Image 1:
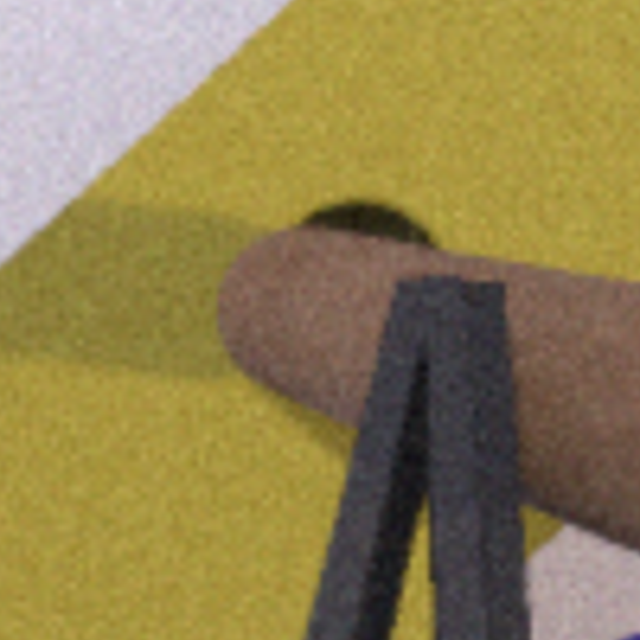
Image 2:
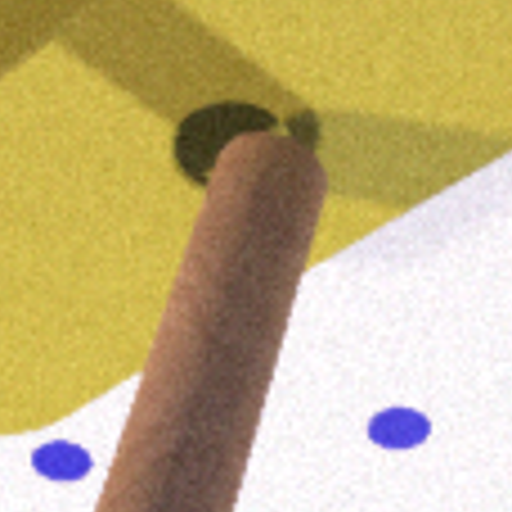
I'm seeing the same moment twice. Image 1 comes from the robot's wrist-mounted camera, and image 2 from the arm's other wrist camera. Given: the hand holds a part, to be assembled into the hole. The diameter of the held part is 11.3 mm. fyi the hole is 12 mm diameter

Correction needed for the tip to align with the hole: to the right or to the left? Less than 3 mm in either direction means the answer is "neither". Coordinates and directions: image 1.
right

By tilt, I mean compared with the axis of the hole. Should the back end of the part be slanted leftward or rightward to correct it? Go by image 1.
It should be slanted leftward.

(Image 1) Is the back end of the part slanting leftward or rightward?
It slants rightward.

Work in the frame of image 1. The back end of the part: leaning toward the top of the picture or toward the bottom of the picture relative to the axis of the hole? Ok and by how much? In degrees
up, 0.7 deg

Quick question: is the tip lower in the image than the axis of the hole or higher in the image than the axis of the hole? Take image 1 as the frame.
lower

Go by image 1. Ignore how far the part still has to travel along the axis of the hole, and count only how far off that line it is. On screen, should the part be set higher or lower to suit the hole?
higher
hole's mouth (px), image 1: (357, 289)
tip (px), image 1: (301, 310)
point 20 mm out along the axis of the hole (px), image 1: (374, 314)
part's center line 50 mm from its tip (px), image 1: (527, 380)
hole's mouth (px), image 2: (233, 151)
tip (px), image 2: (271, 177)
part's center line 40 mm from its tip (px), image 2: (177, 469)
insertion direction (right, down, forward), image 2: [0.05, -0.82, 0.56]
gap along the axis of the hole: 5 mm
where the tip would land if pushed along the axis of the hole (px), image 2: (272, 145)
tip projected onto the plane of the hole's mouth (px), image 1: (299, 304)
